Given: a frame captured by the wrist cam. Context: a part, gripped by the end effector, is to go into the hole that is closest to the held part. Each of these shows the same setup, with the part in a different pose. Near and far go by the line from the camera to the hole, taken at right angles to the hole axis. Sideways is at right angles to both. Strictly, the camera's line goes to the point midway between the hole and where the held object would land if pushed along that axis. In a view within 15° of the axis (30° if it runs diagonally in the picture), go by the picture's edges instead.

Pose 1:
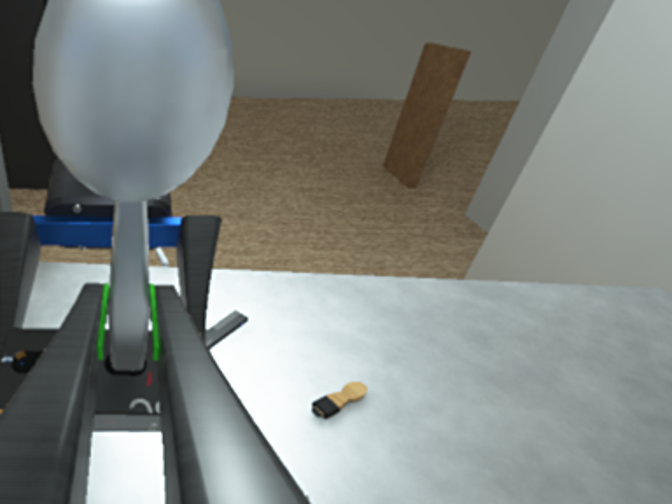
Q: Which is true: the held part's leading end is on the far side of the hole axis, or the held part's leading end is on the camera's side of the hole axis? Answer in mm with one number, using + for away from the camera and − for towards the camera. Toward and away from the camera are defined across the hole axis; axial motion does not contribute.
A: -1.2
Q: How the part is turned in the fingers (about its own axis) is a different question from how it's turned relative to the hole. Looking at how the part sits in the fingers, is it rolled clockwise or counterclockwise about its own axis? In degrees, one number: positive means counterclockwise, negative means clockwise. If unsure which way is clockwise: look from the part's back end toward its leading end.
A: 0
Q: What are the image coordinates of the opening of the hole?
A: [125, 363]
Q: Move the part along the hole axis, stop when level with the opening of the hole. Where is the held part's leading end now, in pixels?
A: [127, 366]

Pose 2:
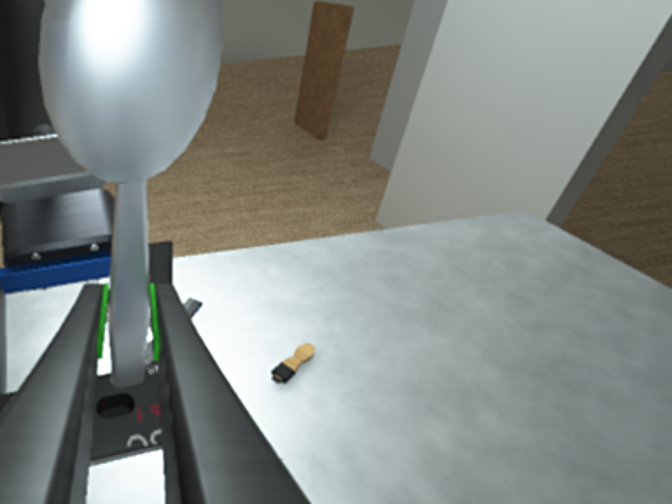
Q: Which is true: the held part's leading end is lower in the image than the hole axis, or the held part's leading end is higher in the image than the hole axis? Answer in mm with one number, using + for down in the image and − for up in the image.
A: -4.4
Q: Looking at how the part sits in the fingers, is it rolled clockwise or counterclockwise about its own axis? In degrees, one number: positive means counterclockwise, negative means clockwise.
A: 12
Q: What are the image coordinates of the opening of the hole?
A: [115, 405]
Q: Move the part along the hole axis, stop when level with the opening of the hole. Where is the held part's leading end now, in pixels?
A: [125, 395]

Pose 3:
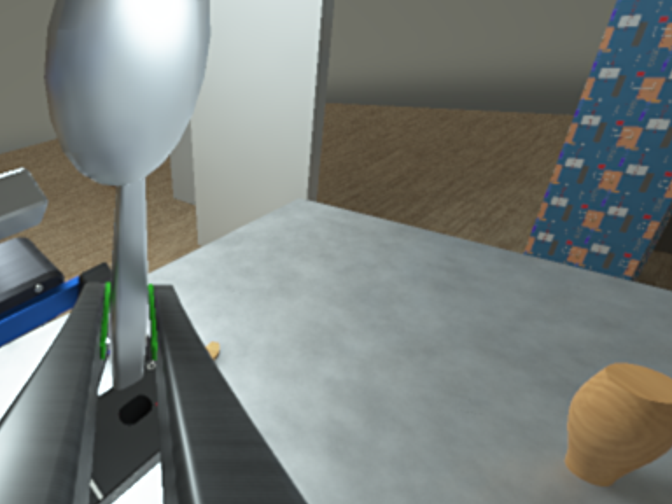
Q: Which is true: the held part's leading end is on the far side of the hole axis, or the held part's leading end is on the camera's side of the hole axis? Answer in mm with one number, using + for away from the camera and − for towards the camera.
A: -3.5
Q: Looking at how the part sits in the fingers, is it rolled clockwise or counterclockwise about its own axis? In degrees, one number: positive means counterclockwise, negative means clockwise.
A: 29
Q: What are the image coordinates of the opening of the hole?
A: [135, 409]
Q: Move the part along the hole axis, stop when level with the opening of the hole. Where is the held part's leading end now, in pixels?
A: [117, 410]

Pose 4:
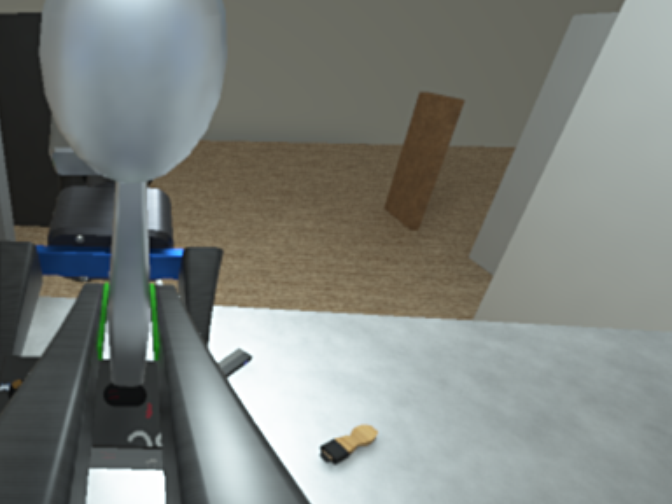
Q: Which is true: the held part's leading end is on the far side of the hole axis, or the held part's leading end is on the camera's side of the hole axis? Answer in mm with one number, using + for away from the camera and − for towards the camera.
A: 3.7
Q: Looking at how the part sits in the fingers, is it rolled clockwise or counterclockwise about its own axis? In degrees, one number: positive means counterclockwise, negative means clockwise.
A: 0
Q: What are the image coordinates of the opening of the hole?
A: [124, 394]
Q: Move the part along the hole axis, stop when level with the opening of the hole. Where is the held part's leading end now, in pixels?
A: [127, 385]

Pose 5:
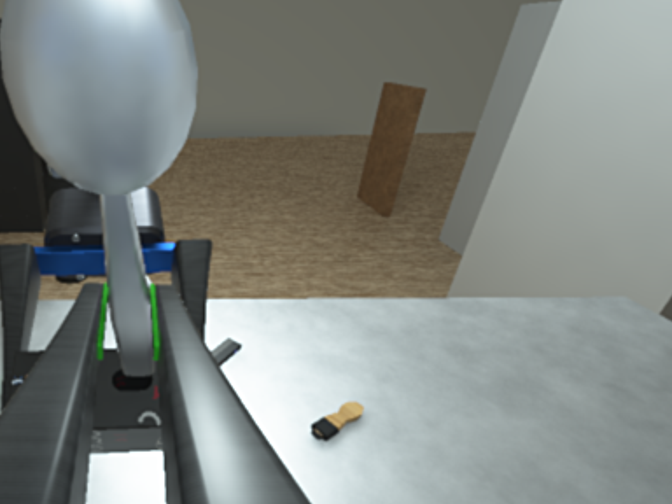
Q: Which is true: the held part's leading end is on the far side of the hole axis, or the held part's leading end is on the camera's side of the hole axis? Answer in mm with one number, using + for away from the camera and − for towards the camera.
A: -0.7
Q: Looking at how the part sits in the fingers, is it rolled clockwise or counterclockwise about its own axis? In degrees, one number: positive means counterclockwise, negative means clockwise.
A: 0
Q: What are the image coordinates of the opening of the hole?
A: [132, 379]
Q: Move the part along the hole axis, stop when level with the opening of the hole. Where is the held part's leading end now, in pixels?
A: [138, 381]

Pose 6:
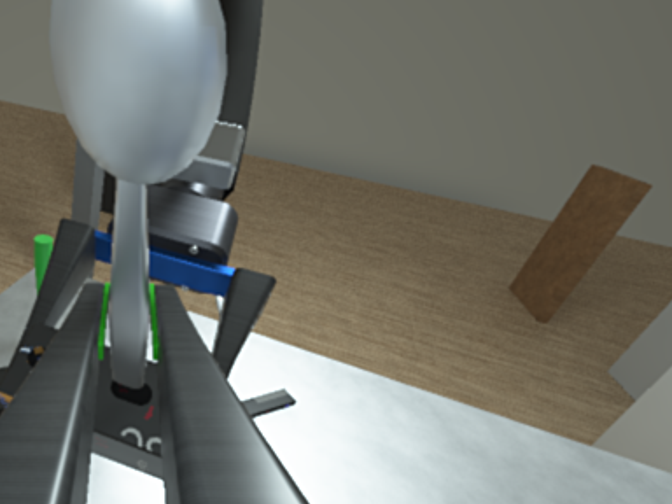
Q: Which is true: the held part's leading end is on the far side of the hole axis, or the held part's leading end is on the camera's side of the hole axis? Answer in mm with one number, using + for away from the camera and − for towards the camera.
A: 1.4
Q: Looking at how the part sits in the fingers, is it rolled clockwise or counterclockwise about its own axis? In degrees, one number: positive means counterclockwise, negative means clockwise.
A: -19
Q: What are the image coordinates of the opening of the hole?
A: [131, 390]
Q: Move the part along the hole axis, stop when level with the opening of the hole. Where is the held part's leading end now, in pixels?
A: [127, 387]

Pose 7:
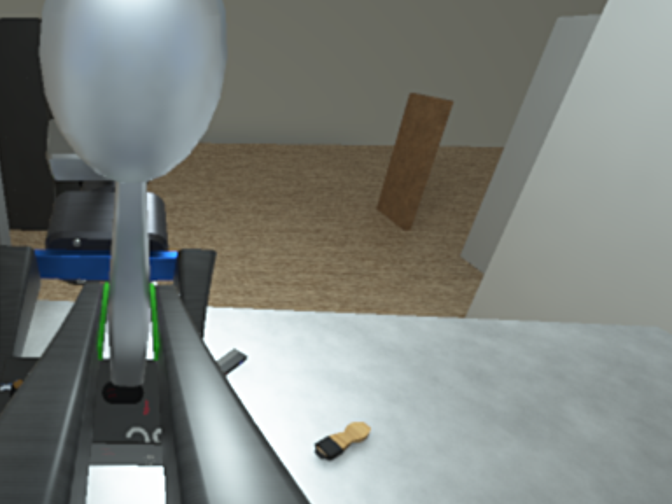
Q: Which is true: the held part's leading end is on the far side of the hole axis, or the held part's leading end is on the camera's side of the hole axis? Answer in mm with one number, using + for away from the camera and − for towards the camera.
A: 1.0
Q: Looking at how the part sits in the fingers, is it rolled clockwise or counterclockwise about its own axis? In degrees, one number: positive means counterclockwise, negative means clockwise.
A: 0
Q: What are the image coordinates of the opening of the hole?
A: [122, 392]
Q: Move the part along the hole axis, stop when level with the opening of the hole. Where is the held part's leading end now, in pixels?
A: [127, 390]
